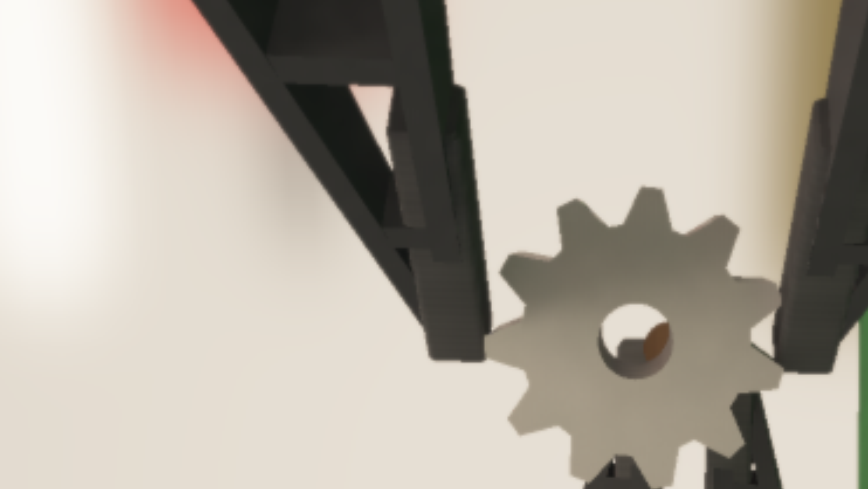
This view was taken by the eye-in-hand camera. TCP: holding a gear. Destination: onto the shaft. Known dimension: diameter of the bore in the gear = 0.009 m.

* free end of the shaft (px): (669, 347)
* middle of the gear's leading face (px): (635, 330)
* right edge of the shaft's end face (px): (696, 347)
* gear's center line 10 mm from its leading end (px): (635, 336)
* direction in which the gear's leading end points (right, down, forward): [-0.01, -0.21, 0.98]
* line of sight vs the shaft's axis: 5°
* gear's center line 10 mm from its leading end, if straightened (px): (626, 328)
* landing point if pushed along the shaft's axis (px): (638, 330)
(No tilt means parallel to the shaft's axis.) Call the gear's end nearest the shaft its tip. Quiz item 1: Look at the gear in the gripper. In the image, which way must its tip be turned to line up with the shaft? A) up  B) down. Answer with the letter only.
B
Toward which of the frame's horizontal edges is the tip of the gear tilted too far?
Toward the top edge
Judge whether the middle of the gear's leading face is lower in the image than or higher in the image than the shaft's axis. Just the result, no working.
higher
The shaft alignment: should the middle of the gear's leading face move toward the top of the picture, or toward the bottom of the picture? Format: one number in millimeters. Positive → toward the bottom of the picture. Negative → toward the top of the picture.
2.3
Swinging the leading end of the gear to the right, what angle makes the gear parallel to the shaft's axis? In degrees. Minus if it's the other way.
7
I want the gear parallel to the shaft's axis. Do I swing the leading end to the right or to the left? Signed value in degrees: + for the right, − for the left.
7
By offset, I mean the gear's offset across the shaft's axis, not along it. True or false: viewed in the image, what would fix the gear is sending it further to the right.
True
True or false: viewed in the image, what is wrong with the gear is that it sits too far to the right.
False
